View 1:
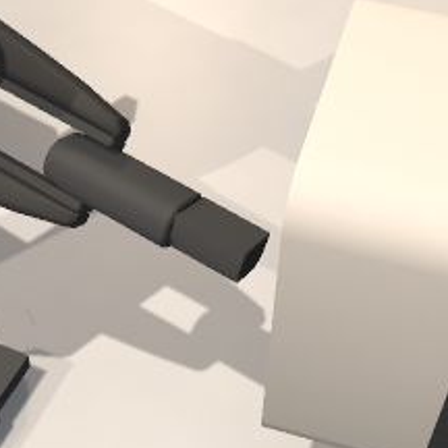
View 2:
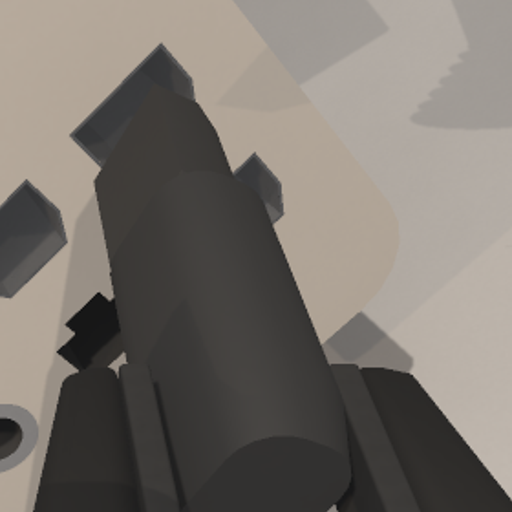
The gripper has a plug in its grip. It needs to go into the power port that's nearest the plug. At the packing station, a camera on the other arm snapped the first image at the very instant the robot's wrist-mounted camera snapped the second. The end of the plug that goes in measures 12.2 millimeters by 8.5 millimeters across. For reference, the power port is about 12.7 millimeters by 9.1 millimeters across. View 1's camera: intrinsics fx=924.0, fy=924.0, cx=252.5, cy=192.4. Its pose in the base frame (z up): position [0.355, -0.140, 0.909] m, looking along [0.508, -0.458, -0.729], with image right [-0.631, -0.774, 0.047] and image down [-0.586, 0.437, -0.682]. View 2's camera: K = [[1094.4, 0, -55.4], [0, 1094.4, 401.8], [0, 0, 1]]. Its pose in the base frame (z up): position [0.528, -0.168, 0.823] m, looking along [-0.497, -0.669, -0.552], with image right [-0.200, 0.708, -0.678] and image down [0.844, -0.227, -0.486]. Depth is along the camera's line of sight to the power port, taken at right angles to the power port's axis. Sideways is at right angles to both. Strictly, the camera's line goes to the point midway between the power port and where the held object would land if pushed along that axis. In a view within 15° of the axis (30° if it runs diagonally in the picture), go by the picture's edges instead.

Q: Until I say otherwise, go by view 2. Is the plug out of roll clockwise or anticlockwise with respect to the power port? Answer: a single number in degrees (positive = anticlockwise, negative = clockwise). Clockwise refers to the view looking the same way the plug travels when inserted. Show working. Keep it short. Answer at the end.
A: Across its tip, its midline runs from [128, 194] to [190, 98]
Matched to the power port, that would run from [111, 183] to [207, 111]
So it's rolled about 22° anticlockwise
Answer: +22
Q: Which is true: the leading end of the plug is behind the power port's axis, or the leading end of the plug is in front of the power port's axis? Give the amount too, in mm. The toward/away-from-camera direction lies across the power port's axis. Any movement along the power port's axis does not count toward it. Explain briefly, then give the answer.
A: View 2: tip at [158, 148], power port at [140, 118]
View 1: tip at [252, 259], power port at [289, 276]
Let g be the gap along the axis, d the offset away from view 2's camera, and s the offset downward in view 2
s ≈ 1.0 mm
In view 2 it looks 3.4 mm out along the axis: 0.52 g + 0.85 d - 0.01 s = 3.4
In view 1 it looks 8.2 mm out along the axis: 1.0 g - 0.07 d - 0.06 s = 8.2
Solving: g = 8.2 mm, d = -1.0 mm
Answer: 1.0 mm in front
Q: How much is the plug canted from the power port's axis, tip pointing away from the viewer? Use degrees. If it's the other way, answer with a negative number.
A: +6
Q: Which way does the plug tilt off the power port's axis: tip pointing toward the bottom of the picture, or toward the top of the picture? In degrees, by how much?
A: 15 degrees up
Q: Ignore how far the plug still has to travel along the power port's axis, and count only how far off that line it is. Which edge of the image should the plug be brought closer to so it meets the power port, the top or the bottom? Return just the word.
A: top
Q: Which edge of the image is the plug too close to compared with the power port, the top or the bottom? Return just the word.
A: bottom
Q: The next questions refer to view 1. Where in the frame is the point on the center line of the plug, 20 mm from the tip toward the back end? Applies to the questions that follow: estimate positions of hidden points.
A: [173, 215]
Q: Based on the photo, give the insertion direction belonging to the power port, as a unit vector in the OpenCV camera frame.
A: [0.96, 0.23, -0.15]
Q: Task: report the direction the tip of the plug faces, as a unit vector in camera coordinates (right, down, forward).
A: [0.85, 0.46, -0.26]
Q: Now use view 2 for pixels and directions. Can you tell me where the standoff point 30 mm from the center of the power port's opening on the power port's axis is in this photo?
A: [271, 238]
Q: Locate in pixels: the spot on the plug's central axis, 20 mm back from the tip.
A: [190, 258]
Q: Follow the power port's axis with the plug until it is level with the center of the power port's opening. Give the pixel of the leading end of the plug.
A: [128, 119]
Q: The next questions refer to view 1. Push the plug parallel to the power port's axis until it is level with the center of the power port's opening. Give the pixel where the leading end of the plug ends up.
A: [290, 269]
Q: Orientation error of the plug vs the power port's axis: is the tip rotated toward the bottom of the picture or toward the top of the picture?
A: down
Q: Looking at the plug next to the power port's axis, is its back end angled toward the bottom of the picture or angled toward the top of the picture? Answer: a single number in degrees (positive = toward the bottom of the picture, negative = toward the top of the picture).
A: -15
